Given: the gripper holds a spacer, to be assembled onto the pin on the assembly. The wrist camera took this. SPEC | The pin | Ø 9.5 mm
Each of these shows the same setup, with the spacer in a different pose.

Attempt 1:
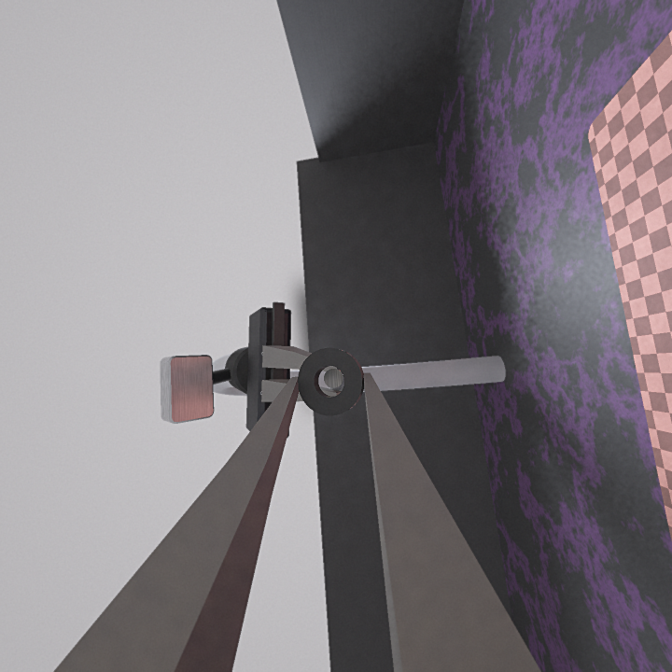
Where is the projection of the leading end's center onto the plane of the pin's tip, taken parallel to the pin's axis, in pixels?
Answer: (333, 381)
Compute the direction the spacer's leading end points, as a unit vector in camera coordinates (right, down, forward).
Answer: [0.26, 0.11, 0.96]

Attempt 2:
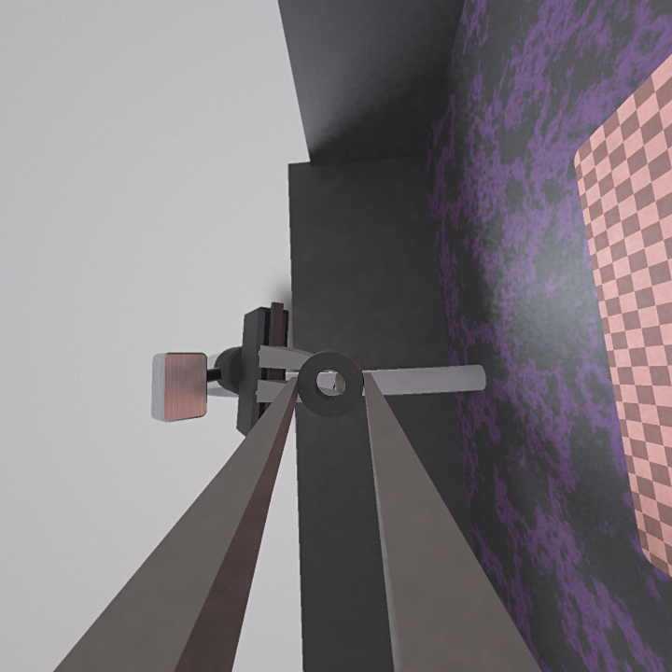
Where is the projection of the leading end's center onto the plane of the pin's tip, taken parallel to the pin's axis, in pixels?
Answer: (331, 382)
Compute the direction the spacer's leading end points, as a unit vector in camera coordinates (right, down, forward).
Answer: [0.13, -0.13, 0.98]

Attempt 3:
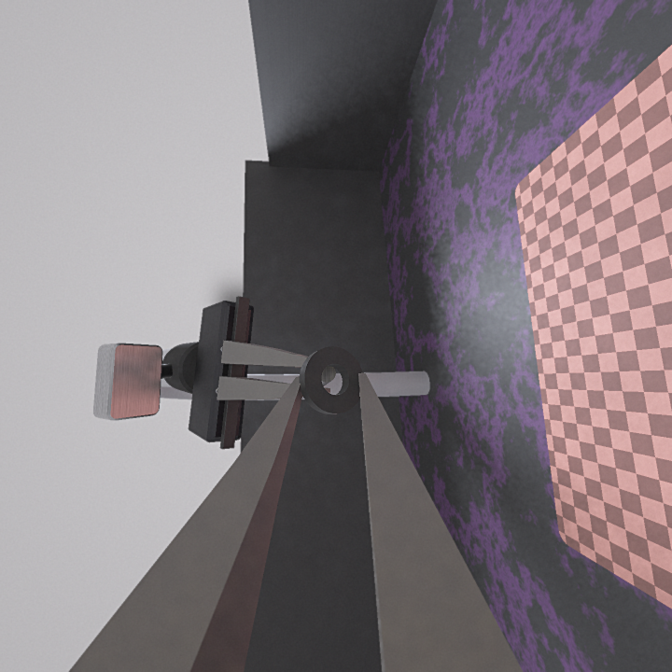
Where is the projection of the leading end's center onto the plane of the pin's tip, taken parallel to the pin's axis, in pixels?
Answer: (326, 382)
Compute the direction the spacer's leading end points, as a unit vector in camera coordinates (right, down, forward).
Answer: [-0.47, 0.25, 0.85]

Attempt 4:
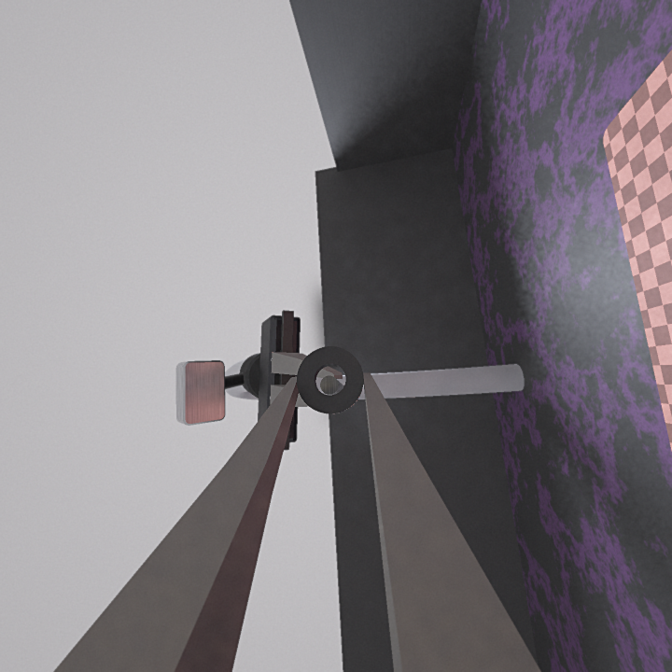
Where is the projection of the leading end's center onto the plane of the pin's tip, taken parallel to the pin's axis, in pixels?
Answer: (334, 383)
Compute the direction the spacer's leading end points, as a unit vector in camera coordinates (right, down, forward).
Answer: [0.07, 0.25, 0.97]

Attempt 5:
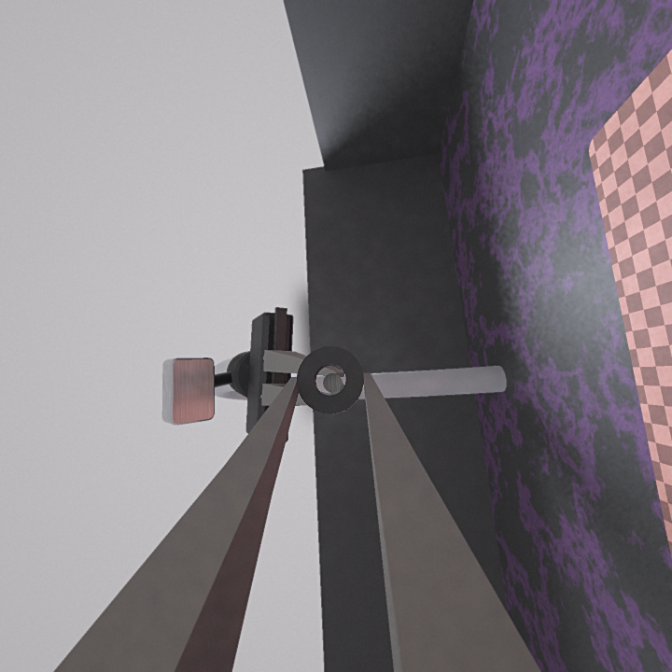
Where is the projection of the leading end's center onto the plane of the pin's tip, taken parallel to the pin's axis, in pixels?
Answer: (332, 382)
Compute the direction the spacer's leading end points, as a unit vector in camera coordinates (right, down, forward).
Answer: [0.07, 0.25, 0.97]

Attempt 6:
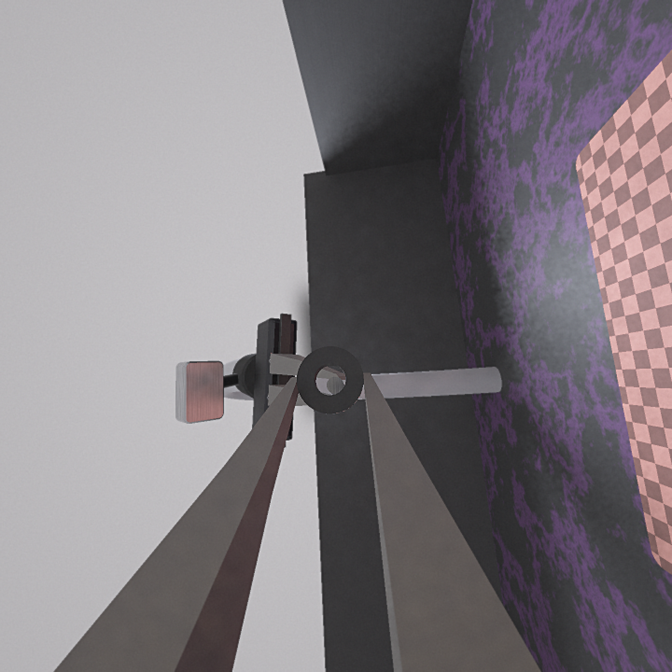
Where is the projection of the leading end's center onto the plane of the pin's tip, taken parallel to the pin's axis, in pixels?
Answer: (335, 386)
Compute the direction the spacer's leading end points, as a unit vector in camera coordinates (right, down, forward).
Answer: [0.07, 0.25, 0.97]
